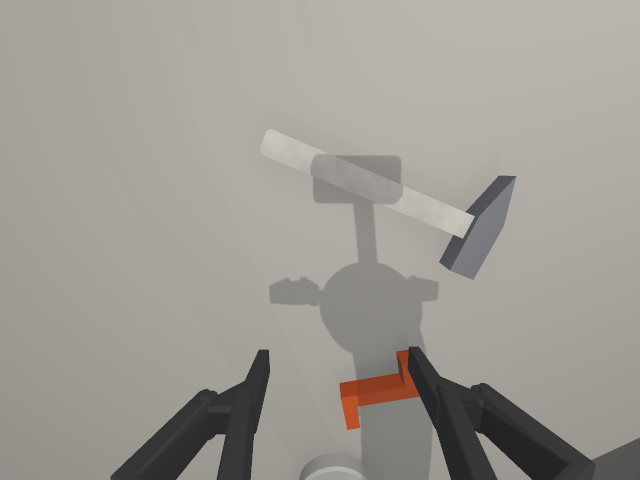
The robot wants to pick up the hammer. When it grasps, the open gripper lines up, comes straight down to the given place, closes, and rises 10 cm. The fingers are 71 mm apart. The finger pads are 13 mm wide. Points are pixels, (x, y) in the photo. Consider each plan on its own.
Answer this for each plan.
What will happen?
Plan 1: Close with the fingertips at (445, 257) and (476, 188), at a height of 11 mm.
A finger hits the hammer on the way in.
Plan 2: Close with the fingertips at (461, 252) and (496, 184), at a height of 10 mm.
A finger hits the hammer on the way in.
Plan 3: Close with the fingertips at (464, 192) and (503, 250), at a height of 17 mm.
It's held firmly, and lifts cleanly.
